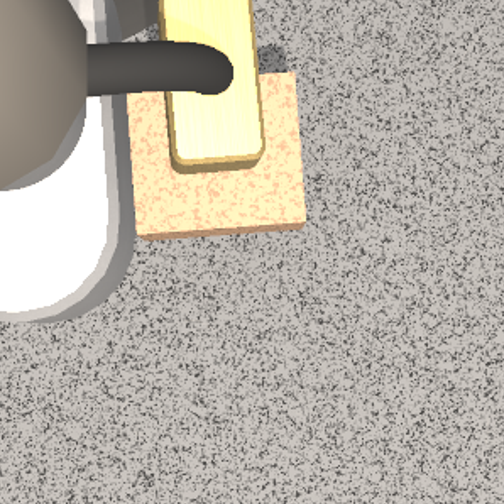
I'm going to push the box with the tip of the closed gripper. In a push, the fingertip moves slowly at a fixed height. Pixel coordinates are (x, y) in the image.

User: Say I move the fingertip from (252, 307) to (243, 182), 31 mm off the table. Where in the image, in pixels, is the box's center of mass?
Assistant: (217, 159)

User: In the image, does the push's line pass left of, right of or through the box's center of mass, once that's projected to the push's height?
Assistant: Right of it

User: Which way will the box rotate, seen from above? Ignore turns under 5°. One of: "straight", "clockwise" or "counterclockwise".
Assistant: counterclockwise
